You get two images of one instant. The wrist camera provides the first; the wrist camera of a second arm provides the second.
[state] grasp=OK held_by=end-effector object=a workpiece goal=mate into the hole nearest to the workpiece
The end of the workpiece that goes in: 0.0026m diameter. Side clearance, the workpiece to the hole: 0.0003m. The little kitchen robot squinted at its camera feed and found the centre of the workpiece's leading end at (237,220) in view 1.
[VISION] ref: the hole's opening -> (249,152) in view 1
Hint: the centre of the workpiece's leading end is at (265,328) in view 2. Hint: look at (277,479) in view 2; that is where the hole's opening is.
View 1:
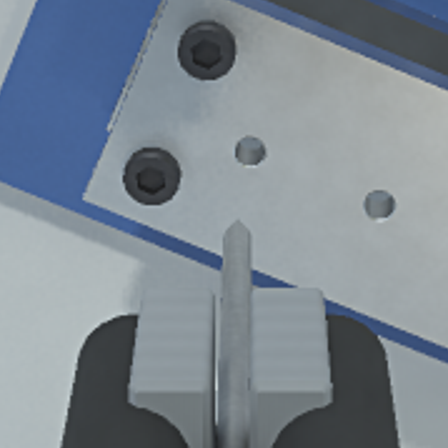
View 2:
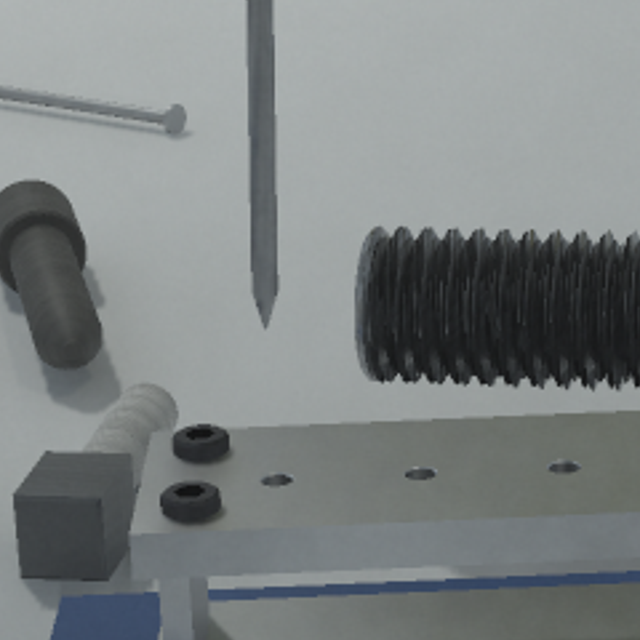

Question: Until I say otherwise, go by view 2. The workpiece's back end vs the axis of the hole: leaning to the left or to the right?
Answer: right

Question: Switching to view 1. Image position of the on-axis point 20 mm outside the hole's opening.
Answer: (239,234)

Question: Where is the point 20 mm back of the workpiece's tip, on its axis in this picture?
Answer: (235,319)

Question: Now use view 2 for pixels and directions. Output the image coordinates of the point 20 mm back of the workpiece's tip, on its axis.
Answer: (262,129)

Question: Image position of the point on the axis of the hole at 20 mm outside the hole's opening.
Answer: (265,288)

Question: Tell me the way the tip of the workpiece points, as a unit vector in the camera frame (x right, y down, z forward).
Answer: [0.00, 0.96, 0.28]

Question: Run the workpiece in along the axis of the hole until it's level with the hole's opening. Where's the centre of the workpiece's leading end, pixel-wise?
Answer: (275,481)

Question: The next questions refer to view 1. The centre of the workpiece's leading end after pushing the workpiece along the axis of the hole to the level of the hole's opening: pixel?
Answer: (246,155)

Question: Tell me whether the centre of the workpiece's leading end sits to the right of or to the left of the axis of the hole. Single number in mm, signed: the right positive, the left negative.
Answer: -0.3
